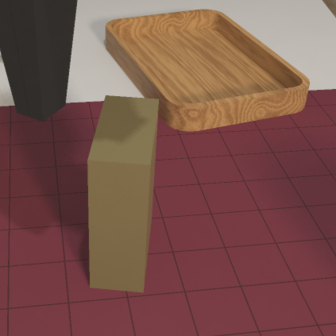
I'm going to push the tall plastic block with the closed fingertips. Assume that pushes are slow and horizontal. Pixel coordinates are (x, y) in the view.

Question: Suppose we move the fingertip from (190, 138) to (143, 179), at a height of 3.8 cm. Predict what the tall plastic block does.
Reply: It slides along with almost no turn.
